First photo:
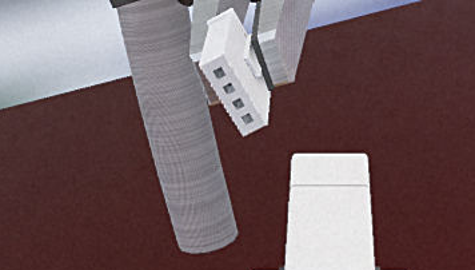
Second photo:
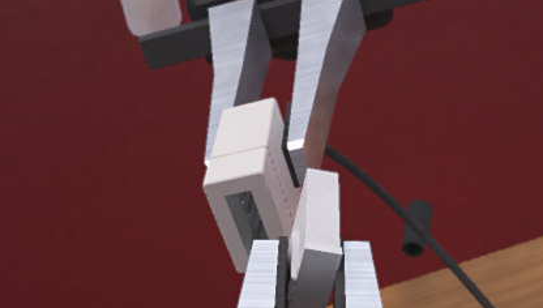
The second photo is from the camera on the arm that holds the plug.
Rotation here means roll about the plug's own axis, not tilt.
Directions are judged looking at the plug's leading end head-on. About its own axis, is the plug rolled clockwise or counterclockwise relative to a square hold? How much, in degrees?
Counterclockwise, 11 deg
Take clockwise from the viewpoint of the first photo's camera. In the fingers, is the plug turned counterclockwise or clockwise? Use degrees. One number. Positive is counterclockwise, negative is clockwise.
11
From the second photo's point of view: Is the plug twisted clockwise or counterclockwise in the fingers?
Clockwise
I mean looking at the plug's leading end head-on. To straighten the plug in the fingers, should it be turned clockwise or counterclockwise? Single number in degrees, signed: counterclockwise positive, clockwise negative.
-11
